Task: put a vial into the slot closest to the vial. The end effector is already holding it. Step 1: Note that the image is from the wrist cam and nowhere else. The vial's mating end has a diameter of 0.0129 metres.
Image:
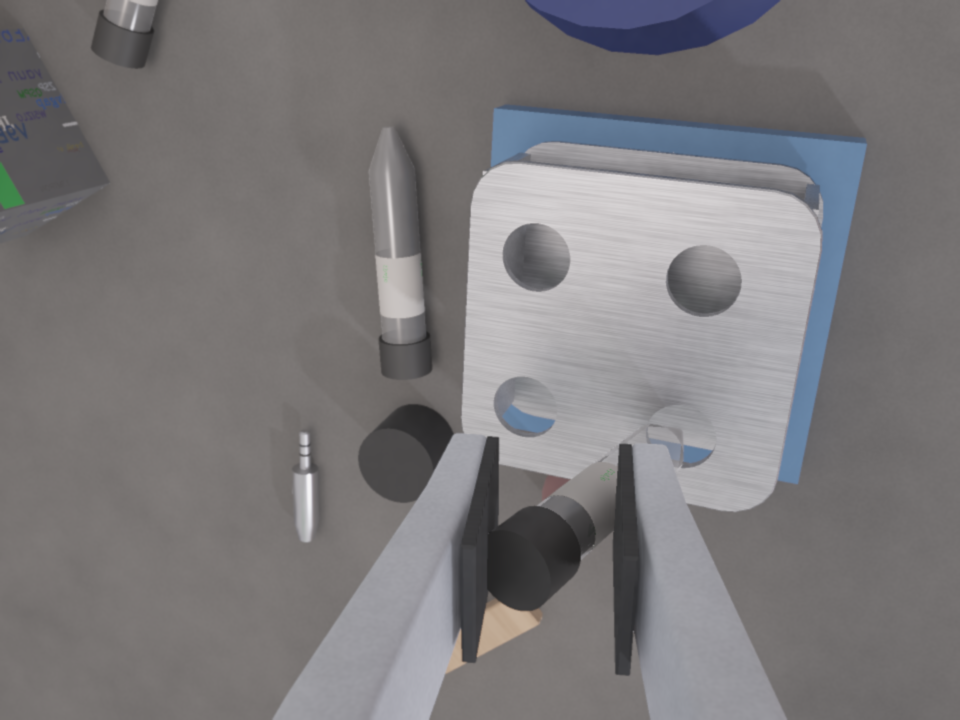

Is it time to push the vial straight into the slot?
Not yet. Swing the vial's tail end 15 degrees right, pivoting on its tip. Then slide it straight in.

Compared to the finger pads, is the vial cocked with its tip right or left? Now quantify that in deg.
right, 28 degrees

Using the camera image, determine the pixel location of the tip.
(677, 434)

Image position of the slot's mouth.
(680, 436)

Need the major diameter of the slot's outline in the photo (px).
71 px

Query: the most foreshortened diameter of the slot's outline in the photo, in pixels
62 px

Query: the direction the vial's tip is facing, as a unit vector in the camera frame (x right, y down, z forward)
[0.57, -0.27, 0.78]

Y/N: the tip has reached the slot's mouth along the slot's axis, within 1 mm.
yes

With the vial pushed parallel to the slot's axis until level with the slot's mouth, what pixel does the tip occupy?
(677, 433)

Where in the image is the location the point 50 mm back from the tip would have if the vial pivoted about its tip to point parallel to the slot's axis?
(639, 544)
